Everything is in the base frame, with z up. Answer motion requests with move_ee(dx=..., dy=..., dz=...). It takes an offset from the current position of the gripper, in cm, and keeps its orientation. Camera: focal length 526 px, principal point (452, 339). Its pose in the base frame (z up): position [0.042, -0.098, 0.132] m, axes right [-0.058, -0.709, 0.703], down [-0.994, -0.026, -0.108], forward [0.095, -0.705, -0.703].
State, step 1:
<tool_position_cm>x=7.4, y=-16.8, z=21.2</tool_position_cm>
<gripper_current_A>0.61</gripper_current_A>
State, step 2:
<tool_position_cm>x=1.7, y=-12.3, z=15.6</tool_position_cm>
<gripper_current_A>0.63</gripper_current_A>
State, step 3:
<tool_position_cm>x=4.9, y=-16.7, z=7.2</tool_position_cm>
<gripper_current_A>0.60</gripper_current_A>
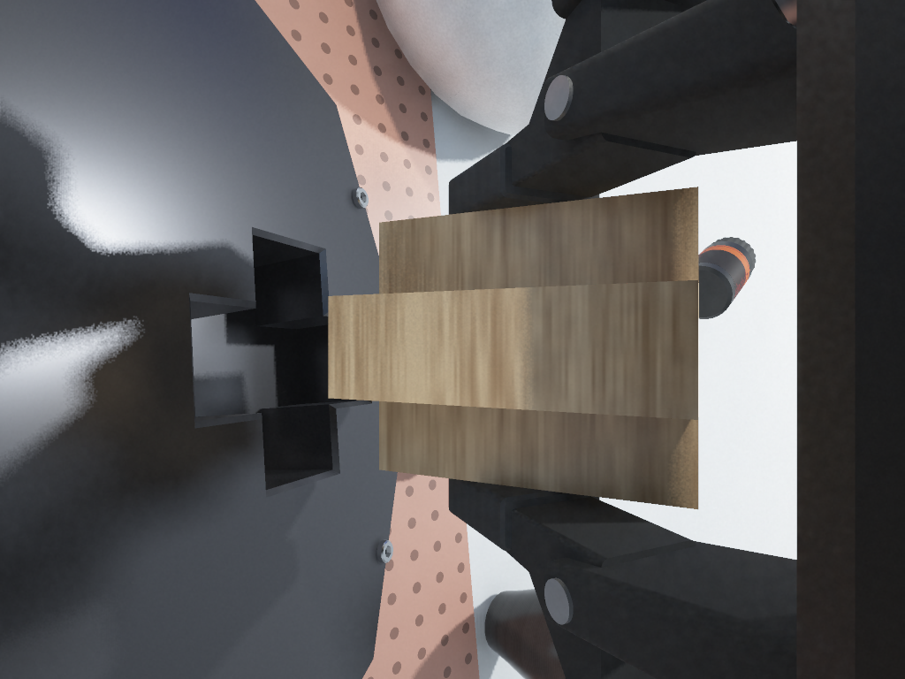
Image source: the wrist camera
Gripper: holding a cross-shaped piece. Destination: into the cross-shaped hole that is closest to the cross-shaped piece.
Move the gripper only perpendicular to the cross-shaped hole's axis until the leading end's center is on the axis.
move_ee(dx=-0.1, dy=0.3, dz=0.1)
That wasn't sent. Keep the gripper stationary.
move_ee(dx=0.0, dy=0.0, dz=0.0)
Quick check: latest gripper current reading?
0.60 A
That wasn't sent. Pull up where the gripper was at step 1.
x=7.4, y=-16.8, z=21.2
